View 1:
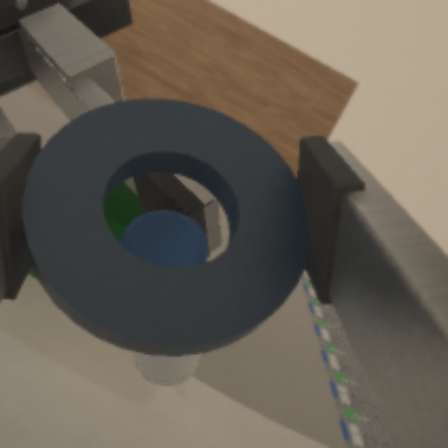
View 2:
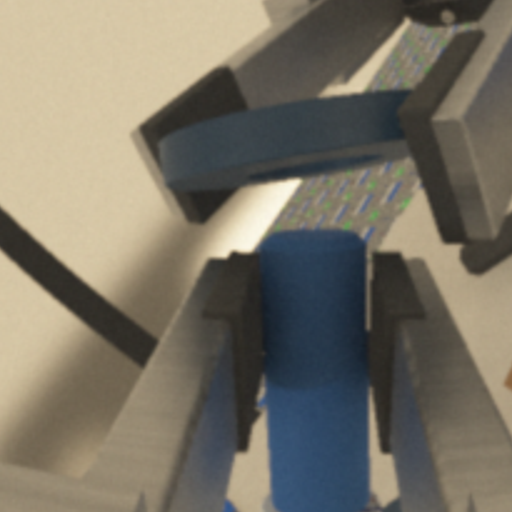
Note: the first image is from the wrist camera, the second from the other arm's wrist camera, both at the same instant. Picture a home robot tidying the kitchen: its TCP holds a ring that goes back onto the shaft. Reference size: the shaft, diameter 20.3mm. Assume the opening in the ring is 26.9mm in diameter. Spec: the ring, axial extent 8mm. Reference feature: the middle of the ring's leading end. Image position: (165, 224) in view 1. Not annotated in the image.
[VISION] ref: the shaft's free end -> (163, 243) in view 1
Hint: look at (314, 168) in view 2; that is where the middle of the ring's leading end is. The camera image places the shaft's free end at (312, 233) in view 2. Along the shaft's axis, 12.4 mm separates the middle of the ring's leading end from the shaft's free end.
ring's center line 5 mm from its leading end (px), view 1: (169, 213)
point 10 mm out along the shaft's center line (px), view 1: (163, 222)
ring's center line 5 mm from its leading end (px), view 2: (310, 142)
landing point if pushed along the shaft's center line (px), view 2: (316, 232)
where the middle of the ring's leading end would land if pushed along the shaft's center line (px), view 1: (165, 250)

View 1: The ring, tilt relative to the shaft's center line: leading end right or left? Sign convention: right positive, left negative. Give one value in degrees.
-10

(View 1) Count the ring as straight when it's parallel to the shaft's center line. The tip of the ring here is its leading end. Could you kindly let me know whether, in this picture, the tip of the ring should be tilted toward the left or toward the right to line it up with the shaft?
The tip should be tilted toward the right.

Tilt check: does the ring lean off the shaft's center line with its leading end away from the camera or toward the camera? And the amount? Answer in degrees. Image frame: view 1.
0°

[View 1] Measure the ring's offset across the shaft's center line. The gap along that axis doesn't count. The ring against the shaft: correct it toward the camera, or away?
away

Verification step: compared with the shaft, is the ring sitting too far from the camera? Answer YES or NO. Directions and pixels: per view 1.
NO

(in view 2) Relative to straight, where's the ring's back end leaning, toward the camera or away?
It's leaning away from the camera.

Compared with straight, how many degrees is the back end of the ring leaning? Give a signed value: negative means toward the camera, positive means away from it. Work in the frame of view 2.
+6°
